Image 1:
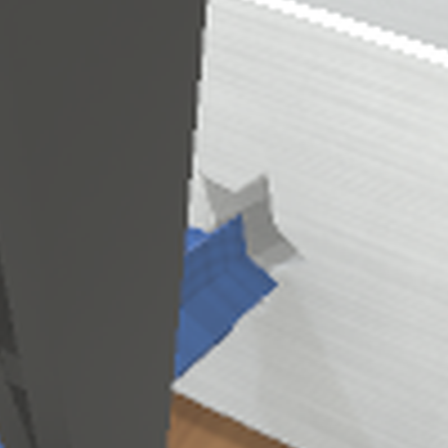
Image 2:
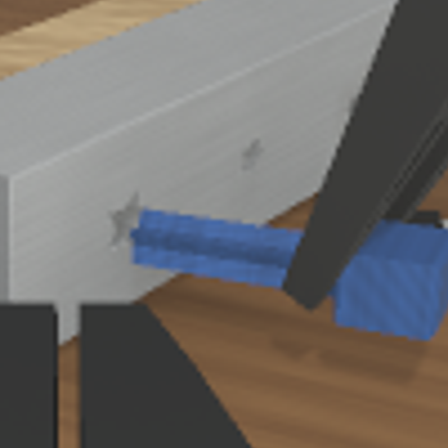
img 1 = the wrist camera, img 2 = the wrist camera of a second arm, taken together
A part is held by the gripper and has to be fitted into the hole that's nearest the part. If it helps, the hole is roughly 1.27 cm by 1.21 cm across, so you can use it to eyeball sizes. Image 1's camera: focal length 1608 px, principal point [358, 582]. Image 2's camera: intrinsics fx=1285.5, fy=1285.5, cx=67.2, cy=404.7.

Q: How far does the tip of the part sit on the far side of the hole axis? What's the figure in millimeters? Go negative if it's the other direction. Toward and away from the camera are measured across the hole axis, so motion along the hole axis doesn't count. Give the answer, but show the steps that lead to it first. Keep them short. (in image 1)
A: Image 1: tip at [218, 268], hole at [244, 236]
Image 2: tip at [140, 237], hole at [128, 223]
Let g be the gap along the axis, d the offset away from image 1's camera, and s the offset downward in image 1
s ≈ 1.5 mm
In image 1 it looks 3.4 mm out along the axis: 0.71 g + 0.7 d = 3.4
In image 2 it looks 3.3 mm out along the axis: 0.83 g - 0.16 d + 0.53 s = 3.3
Solving: g = 3.3 mm, d = 1.5 mm
Answer: 1.5

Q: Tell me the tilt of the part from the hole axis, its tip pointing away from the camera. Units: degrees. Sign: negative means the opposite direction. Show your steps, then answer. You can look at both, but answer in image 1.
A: If it were straight, the part would be seen about 47° from end-on
It's seen about 31° from end-on
Its rear end leans 47 - 31 = 16° toward the camera, so its tip points away from the camera
Answer: 16
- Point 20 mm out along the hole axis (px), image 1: [89, 314]
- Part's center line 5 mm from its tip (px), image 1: [194, 287]
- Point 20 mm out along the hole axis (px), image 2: [207, 256]
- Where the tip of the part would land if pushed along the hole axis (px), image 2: [127, 232]
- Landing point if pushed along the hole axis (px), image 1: [241, 256]

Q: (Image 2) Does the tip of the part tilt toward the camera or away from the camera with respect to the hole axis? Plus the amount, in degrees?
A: Toward, 10°

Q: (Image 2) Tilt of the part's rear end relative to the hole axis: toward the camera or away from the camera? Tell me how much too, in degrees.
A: Away, 10°
